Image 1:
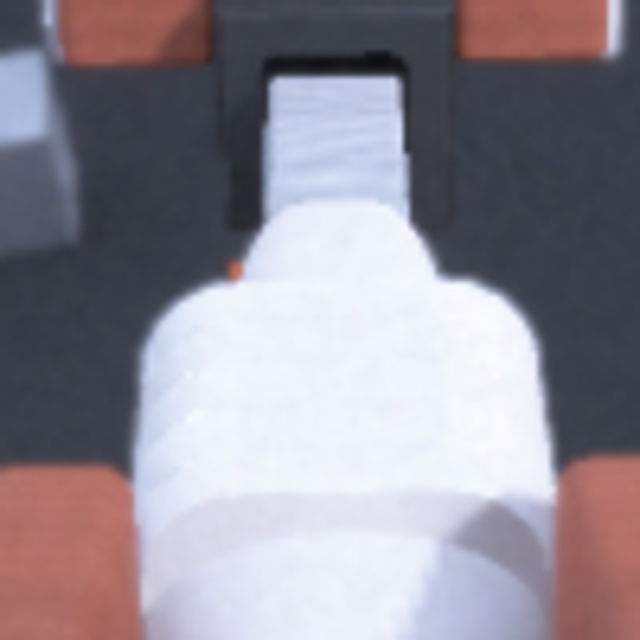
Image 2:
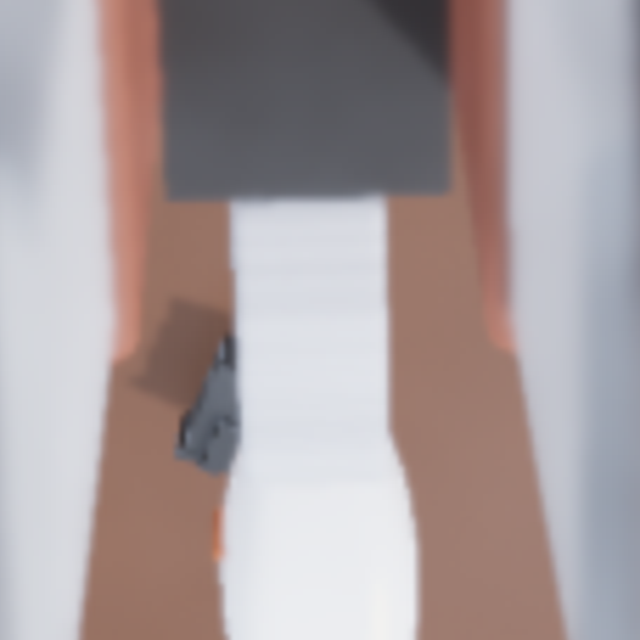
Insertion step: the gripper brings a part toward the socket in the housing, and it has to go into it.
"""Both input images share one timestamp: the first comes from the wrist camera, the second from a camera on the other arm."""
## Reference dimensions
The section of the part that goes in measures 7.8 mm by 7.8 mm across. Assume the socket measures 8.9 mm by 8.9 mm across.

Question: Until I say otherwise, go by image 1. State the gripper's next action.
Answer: It's lined up and straight, so push it straight in.
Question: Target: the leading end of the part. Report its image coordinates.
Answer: (334, 135)
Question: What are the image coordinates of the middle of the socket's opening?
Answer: (335, 123)
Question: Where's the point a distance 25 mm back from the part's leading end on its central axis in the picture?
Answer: (339, 318)
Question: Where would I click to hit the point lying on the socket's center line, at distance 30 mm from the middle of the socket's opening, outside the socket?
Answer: (339, 345)
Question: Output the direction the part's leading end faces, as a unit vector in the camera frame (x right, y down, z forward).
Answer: [-0.03, -0.54, 0.84]
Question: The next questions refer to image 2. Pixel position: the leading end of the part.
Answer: (306, 167)
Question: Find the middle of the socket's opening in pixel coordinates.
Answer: (306, 135)
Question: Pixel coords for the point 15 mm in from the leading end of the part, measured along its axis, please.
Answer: (314, 412)
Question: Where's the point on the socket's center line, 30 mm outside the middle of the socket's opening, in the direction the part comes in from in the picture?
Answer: (320, 611)
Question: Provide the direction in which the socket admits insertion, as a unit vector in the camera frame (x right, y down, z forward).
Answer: [-0.03, -0.94, -0.35]
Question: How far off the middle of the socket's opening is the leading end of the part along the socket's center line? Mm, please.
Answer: 2 mm
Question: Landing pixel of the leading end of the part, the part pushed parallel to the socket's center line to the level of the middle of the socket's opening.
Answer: (305, 135)
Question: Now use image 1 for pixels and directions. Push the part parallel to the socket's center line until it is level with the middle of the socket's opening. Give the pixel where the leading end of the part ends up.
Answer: (334, 123)
